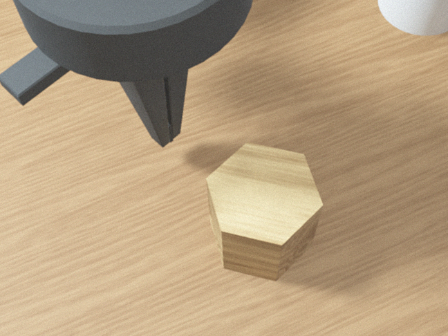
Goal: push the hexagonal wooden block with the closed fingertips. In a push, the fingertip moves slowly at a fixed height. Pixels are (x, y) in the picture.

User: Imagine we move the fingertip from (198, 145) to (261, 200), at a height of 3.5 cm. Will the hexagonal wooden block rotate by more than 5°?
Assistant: No.
